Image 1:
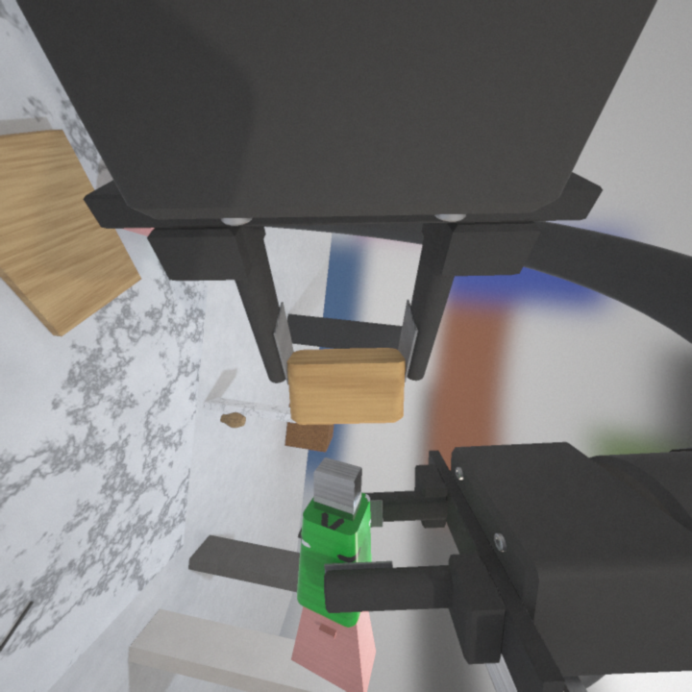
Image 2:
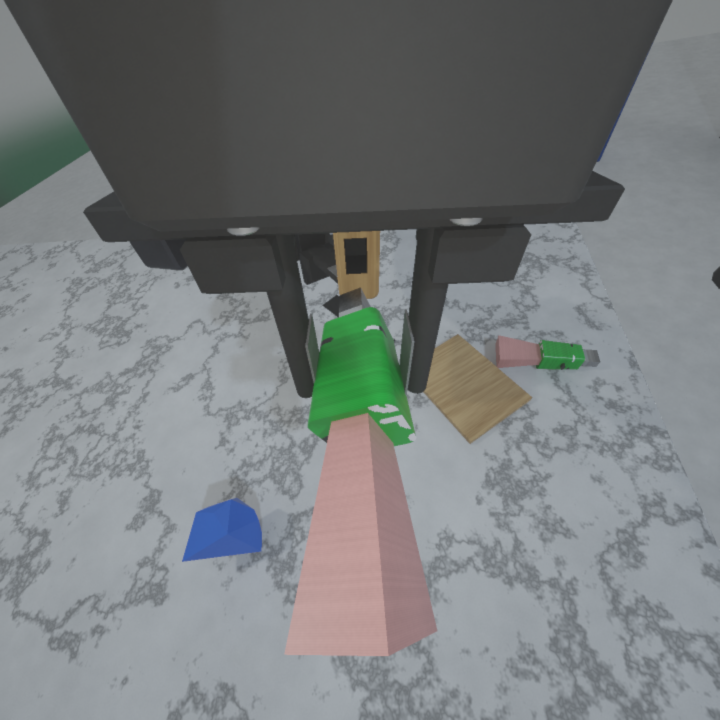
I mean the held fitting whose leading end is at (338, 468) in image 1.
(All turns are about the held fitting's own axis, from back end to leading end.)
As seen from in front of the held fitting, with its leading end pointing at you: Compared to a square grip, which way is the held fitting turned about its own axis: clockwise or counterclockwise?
Clockwise
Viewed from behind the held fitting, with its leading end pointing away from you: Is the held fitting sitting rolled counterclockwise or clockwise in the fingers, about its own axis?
Counterclockwise
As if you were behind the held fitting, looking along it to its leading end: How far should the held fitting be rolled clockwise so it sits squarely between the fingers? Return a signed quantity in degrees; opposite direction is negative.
21.4
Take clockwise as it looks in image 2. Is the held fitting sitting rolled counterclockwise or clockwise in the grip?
Counterclockwise
